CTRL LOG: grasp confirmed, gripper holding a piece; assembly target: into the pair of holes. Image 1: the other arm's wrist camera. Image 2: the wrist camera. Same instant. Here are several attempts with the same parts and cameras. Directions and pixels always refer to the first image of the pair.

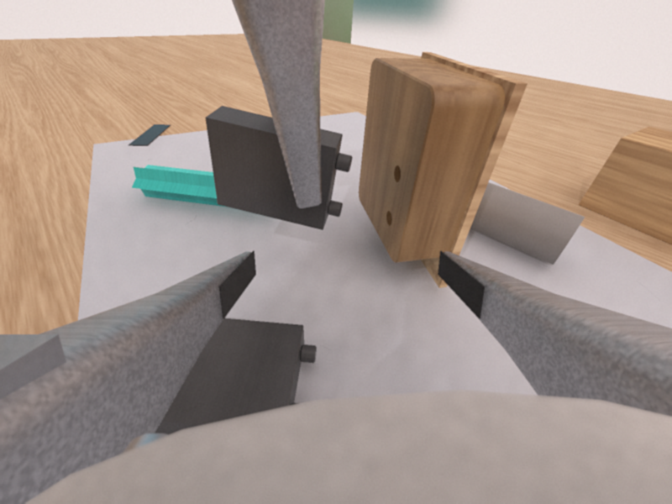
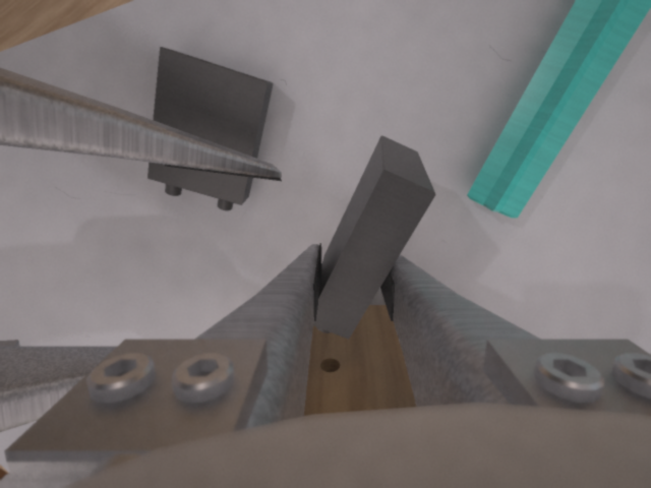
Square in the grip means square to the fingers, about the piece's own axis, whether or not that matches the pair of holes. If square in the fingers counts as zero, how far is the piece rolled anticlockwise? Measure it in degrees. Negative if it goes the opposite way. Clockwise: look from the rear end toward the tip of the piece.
-6
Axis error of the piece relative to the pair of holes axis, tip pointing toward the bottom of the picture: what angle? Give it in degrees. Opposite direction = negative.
18
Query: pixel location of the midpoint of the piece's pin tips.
(345, 188)
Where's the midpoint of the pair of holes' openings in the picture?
(393, 197)
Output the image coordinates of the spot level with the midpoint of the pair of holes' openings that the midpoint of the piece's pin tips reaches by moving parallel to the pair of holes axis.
(396, 185)

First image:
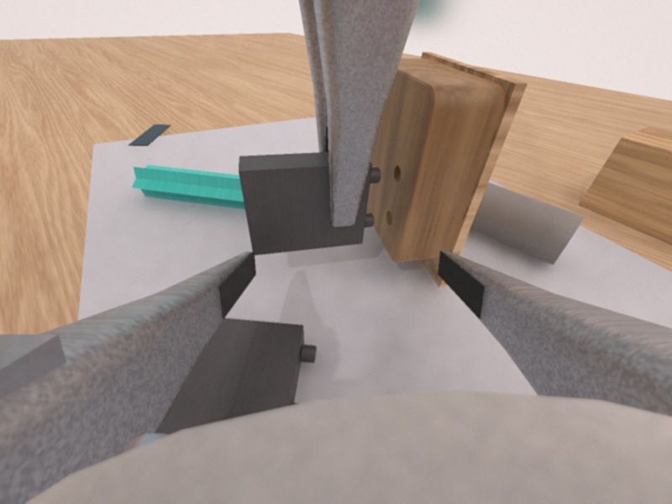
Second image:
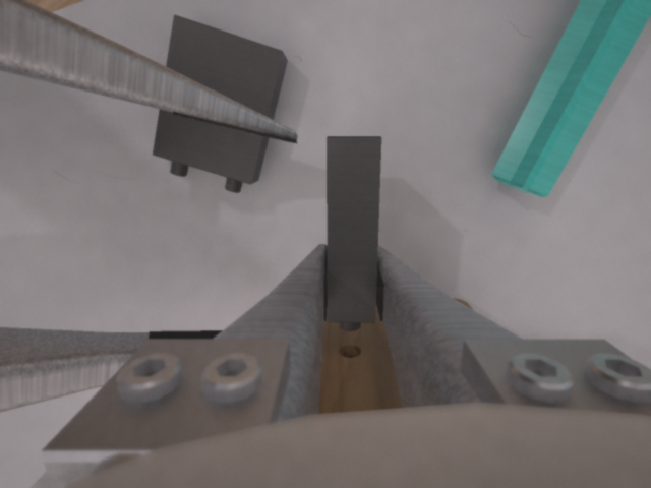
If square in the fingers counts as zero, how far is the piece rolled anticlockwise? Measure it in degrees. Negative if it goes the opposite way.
0
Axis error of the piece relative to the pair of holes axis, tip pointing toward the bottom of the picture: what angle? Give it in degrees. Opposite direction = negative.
0
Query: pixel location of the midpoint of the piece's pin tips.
(375, 198)
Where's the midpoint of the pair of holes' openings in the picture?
(393, 197)
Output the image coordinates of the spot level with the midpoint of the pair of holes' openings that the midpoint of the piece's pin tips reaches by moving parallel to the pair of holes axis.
(393, 197)

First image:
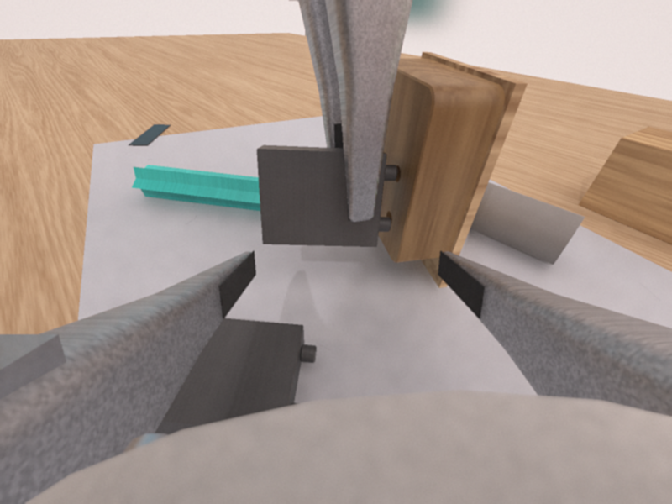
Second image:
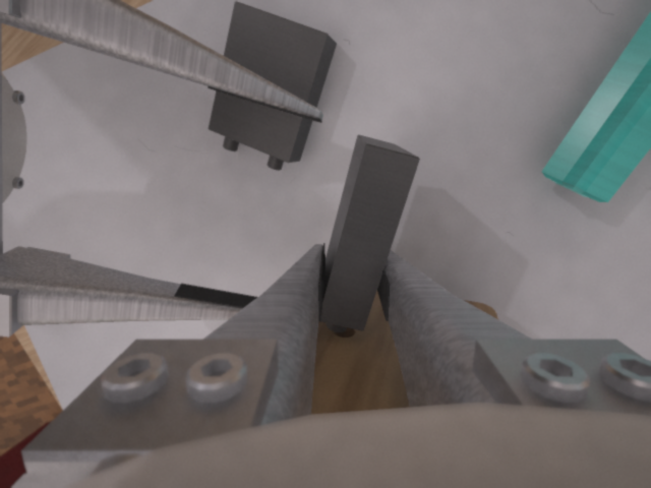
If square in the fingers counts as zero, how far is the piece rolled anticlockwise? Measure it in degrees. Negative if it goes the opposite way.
-1
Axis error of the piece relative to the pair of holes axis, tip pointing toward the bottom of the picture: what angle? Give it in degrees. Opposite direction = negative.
6
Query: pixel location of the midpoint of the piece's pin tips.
(392, 199)
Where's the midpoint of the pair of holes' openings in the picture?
(393, 197)
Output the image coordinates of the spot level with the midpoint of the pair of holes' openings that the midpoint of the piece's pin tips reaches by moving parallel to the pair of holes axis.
(398, 199)
